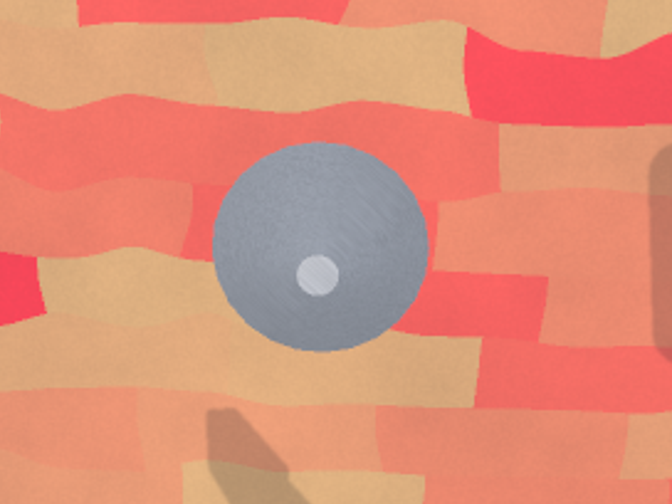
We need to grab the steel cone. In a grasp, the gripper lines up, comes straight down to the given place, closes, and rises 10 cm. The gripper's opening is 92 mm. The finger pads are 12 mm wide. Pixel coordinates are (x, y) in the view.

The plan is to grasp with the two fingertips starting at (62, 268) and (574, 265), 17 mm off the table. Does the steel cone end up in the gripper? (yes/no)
no
